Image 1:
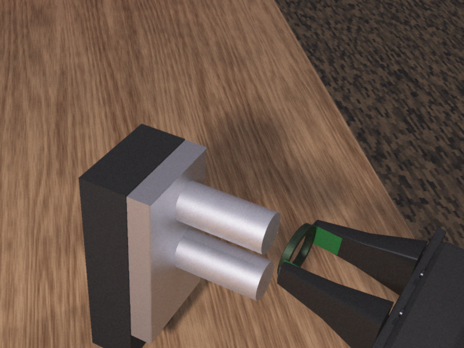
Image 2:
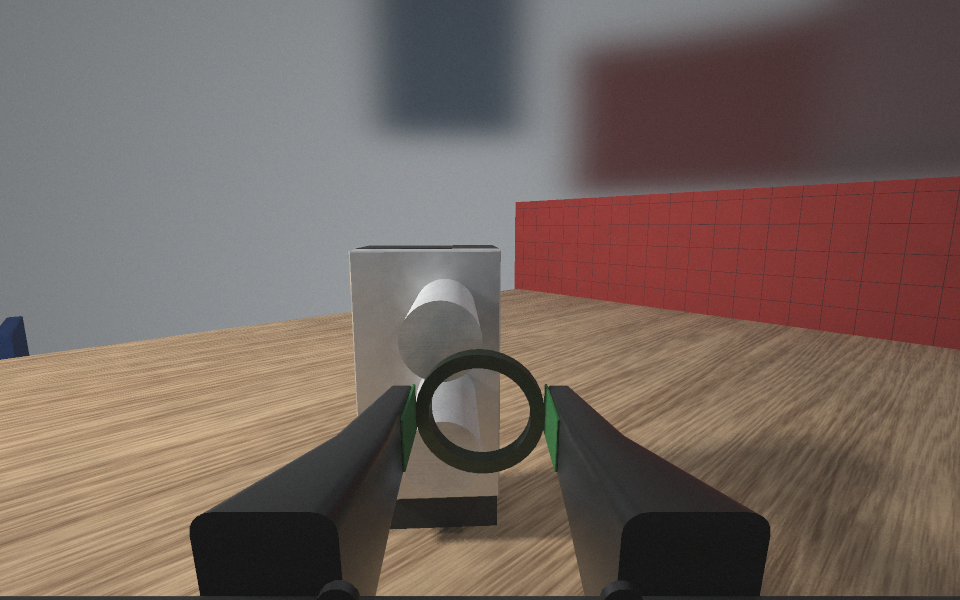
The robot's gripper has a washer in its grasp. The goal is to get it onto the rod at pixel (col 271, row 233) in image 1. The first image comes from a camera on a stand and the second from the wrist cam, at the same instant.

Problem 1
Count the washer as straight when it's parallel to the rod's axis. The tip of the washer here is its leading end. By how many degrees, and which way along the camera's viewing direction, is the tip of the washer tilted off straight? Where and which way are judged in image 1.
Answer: 2° away from the camera
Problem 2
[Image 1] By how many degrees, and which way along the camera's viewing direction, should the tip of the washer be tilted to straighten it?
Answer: 2° toward the camera
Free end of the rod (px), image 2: [440, 342]
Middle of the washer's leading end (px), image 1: [293, 249]
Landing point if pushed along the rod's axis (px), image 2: [478, 393]
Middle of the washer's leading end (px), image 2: [480, 408]
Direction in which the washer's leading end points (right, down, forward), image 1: [-0.82, -0.44, 0.37]
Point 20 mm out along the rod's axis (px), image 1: [303, 246]
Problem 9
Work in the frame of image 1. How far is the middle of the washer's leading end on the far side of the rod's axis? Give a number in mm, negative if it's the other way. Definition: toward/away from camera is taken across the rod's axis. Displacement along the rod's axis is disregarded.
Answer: 19.6
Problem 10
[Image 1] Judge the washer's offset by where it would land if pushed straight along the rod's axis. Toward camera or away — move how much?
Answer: 19.6 mm toward the camera.
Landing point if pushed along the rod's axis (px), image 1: [276, 243]
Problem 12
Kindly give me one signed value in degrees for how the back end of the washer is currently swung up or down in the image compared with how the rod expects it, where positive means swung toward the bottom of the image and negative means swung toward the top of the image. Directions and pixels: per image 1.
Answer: +8°
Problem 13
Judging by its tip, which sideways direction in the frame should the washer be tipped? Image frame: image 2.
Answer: Left
